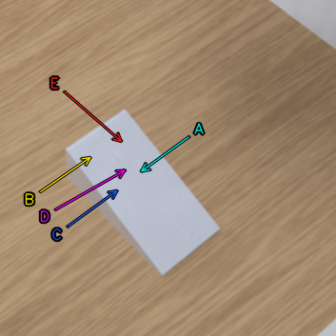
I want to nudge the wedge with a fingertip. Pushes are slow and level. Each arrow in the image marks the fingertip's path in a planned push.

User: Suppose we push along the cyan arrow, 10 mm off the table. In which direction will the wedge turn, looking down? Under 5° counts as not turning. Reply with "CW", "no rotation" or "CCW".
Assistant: no rotation
